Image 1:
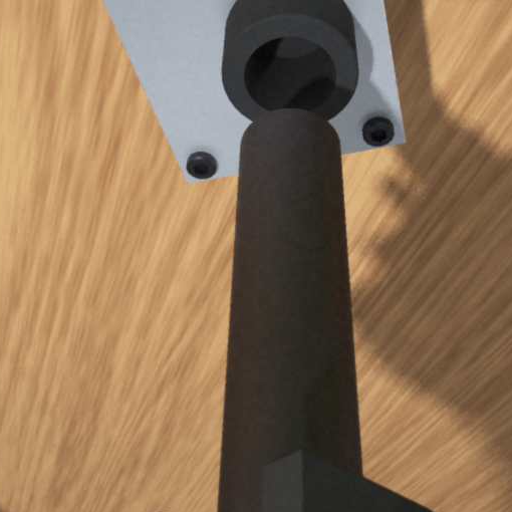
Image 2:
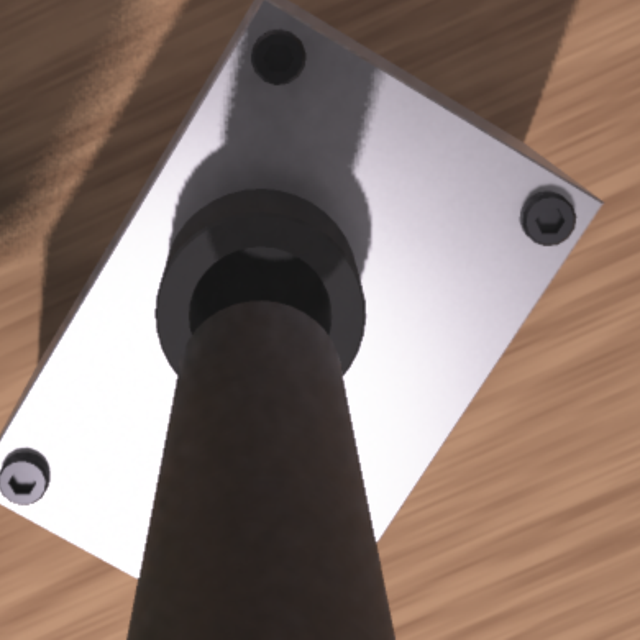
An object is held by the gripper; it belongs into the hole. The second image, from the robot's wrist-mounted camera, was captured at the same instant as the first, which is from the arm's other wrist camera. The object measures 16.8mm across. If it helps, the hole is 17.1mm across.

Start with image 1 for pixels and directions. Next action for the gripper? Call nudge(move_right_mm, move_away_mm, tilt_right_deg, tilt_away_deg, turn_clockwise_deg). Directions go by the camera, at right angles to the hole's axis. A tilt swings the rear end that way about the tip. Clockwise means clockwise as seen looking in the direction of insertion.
nudge(0.1, 0.1, 0, 0, 0)
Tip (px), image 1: [290, 149]
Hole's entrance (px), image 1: [290, 77]
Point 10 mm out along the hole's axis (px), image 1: [290, 111]
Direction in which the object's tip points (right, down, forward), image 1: [0.00, -0.76, 0.65]
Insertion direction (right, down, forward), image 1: [0.00, -0.76, 0.65]
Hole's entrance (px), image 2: [260, 316]
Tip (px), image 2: [260, 380]
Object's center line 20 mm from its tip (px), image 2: [260, 468]
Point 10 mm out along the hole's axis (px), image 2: [260, 345]
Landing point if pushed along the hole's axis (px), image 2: [260, 317]
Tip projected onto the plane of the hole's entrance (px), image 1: [289, 77]
